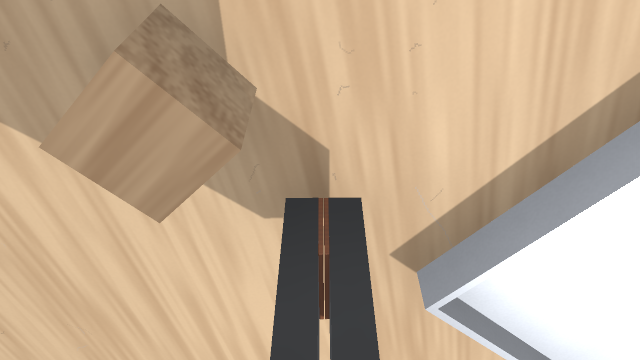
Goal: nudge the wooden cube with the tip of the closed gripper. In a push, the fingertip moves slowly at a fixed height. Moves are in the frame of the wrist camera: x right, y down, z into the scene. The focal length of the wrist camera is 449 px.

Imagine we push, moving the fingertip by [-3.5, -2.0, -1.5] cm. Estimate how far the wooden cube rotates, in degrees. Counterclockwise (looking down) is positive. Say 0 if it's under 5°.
-44

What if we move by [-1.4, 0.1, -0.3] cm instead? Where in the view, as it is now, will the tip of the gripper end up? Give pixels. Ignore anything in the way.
[262, 238]

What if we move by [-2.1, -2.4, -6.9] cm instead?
[84, 37]
